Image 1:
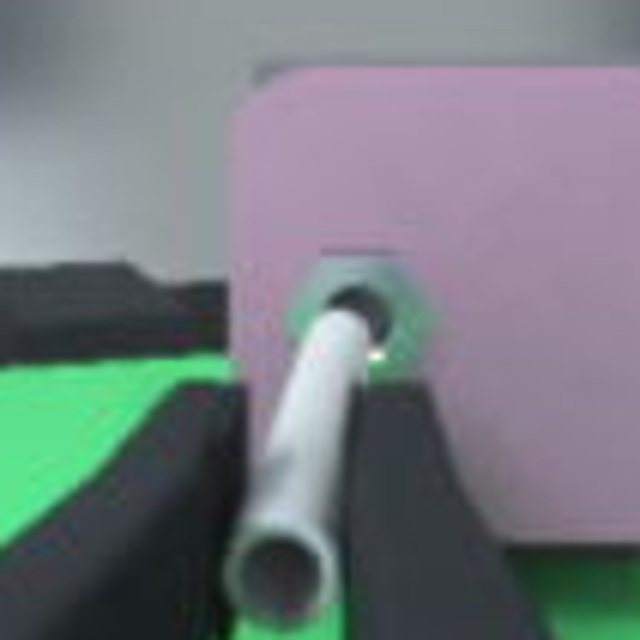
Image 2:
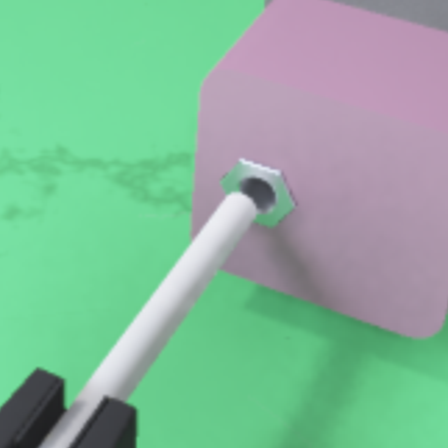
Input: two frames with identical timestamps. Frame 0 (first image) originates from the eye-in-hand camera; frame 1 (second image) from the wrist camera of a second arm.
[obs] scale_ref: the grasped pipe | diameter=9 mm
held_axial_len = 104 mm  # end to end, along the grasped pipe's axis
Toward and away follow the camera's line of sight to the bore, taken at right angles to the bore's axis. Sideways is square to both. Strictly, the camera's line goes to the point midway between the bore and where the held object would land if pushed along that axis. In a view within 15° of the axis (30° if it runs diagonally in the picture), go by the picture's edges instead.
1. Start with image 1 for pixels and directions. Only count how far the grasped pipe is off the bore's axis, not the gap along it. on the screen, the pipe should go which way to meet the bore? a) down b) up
b
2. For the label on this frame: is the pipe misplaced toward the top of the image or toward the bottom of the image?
Bottom
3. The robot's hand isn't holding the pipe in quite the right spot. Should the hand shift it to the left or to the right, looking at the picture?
It should shift it to the right.
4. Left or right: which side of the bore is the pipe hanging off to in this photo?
left
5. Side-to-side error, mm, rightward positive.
-3 mm
